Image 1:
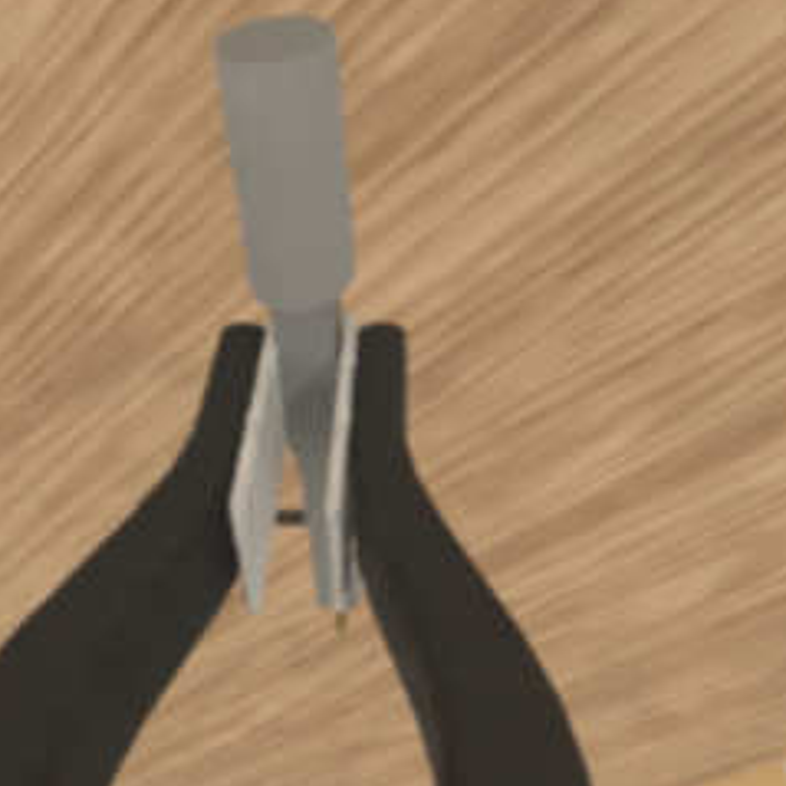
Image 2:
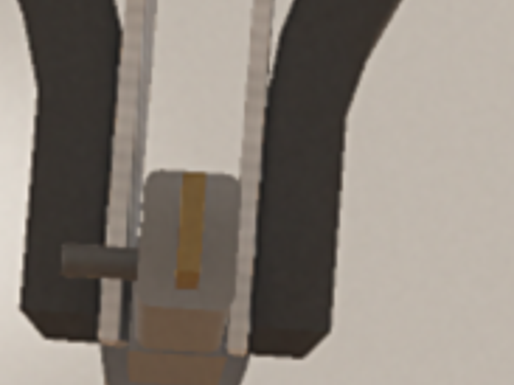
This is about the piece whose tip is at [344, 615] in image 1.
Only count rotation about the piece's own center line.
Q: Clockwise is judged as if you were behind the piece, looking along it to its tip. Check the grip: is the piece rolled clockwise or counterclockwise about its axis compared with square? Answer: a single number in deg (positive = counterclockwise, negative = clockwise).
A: -1
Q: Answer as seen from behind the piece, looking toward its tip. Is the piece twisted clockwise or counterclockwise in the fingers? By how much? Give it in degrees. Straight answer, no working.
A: 1° clockwise
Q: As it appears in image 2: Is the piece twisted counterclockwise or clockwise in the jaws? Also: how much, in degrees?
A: 1° counterclockwise
